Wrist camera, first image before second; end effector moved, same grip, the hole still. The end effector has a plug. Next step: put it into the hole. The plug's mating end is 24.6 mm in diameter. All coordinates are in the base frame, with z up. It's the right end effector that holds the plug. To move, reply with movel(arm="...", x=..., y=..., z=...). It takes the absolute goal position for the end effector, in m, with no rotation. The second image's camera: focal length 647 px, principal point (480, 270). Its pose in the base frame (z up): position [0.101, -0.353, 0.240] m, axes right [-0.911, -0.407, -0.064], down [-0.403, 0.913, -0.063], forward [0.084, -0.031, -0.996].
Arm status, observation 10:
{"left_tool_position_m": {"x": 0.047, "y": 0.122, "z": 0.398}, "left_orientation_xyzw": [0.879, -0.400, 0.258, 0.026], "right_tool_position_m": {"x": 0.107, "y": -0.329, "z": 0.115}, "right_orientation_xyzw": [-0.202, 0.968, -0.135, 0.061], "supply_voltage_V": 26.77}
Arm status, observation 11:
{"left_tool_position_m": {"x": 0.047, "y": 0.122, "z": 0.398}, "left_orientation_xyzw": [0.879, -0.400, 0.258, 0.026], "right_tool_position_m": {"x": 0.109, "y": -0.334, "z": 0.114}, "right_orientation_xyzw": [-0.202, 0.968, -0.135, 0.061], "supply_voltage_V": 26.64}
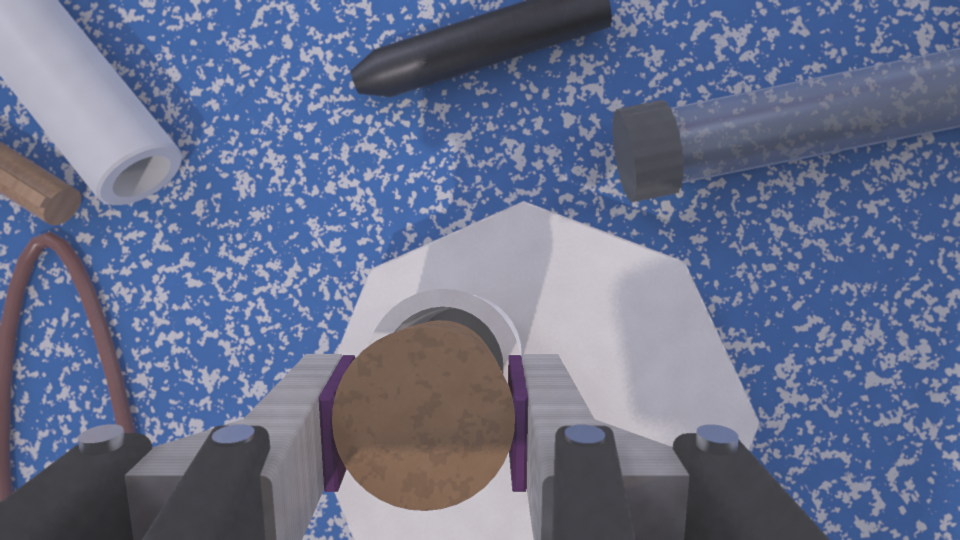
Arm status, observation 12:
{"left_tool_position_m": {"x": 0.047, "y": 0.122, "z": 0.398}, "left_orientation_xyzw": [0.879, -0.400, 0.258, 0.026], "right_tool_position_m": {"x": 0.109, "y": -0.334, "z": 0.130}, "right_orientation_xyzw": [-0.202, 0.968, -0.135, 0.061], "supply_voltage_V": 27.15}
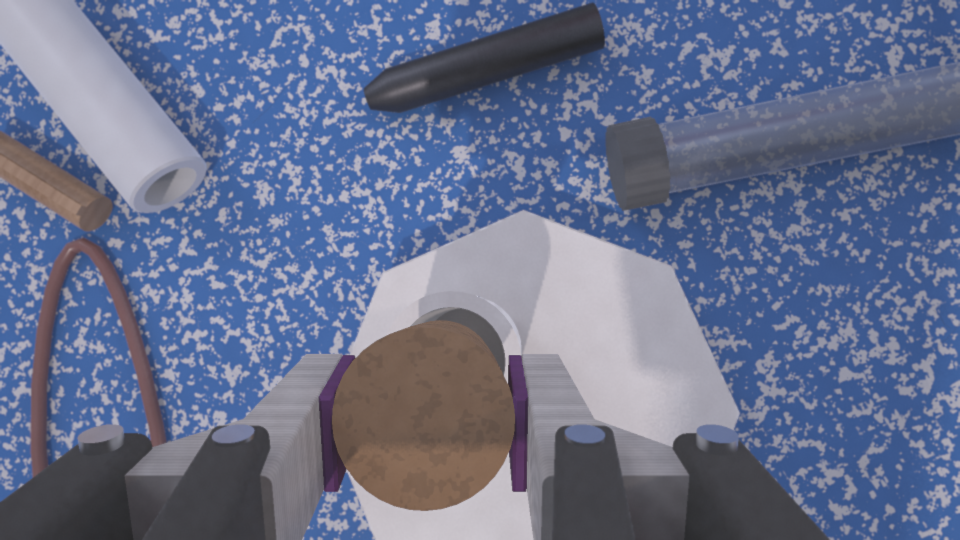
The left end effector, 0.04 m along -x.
movel(arm="left", x=0.007, y=0.122, z=0.398)
